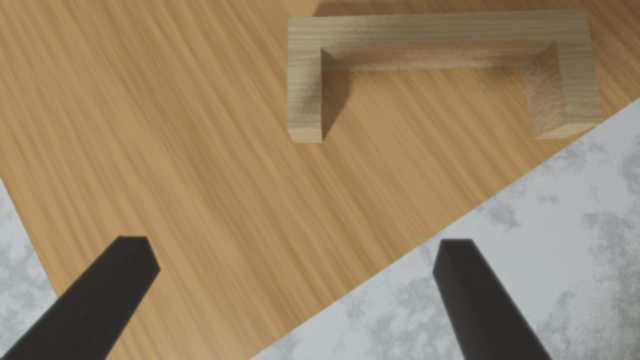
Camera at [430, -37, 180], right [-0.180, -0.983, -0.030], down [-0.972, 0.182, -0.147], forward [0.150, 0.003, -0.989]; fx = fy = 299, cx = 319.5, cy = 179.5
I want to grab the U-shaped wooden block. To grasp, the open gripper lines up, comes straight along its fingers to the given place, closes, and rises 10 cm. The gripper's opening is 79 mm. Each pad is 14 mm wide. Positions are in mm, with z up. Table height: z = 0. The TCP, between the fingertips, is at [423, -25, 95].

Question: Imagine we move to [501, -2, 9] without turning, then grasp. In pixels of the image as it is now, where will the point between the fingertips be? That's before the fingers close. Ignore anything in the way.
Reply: [250, 118]

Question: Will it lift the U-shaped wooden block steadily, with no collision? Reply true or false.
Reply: false

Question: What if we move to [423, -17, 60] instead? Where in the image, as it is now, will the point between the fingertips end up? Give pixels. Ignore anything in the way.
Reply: [282, 250]

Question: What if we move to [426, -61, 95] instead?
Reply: [416, 223]

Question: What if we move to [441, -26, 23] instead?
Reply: [304, 207]

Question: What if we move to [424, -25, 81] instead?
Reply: [298, 250]
